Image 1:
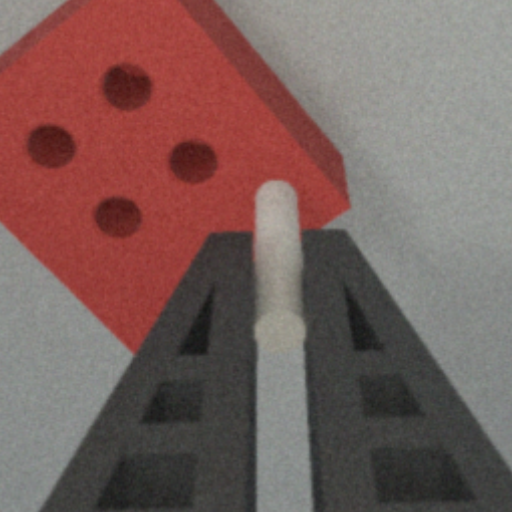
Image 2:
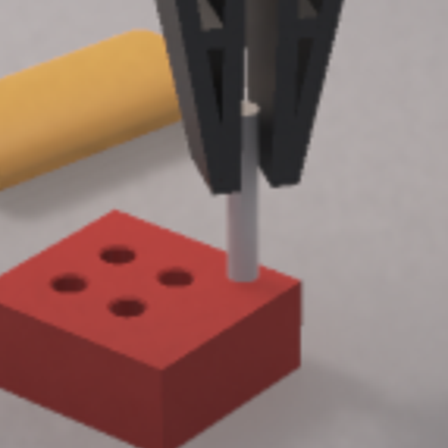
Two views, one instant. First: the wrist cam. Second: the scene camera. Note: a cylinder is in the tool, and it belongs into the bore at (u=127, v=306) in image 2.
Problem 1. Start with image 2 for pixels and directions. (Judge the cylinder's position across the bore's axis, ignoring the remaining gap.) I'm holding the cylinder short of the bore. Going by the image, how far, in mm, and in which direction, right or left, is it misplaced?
18.5 mm, right
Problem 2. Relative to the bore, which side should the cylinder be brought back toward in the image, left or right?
Left
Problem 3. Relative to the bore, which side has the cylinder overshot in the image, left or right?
Right
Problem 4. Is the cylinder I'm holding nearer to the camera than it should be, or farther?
It's farther than it should be.
